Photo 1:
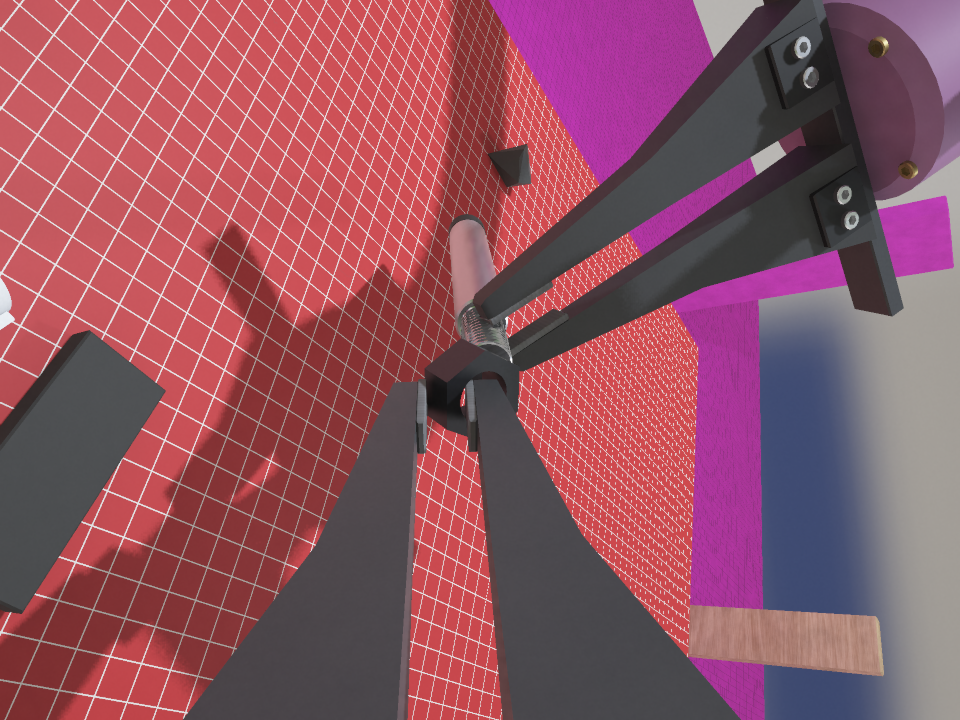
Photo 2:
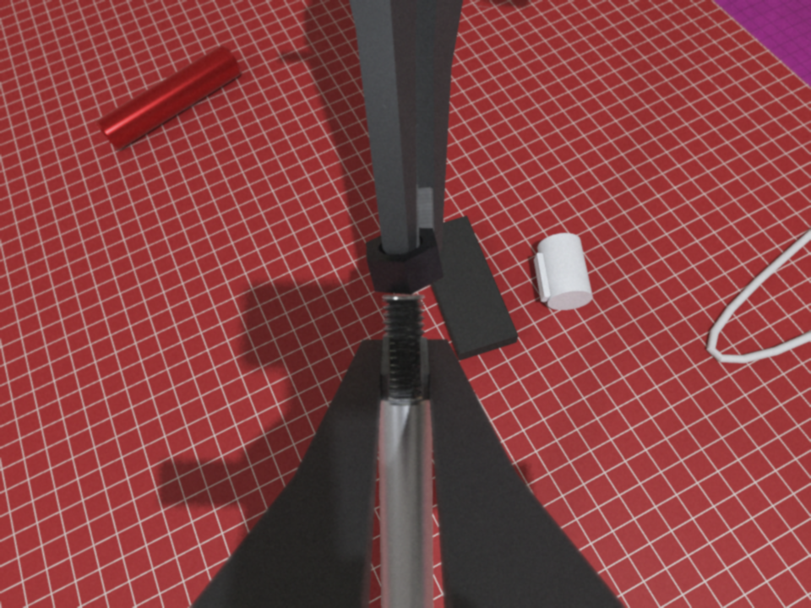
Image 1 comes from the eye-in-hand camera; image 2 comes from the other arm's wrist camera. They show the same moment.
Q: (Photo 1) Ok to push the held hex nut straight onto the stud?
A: No. Tilt the held hex nut's rear end 30.0° left, pivoting on its leading end. Shift the held hex nut 7 mm right and 1 mm towards the camera. Then push it straight on.
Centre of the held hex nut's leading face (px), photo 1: (460, 382)
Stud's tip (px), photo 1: (488, 364)
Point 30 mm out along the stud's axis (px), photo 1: (498, 426)
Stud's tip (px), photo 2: (403, 295)
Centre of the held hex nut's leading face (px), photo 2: (407, 275)
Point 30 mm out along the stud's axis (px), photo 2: (401, 183)
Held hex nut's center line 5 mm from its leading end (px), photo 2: (404, 260)
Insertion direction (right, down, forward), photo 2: [0.01, 1.00, 0.06]
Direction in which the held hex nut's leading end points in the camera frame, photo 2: [0.20, 0.83, 0.52]
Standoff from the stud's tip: 5 mm
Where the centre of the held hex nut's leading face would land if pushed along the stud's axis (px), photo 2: (408, 293)
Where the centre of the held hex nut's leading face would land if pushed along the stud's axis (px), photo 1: (459, 373)
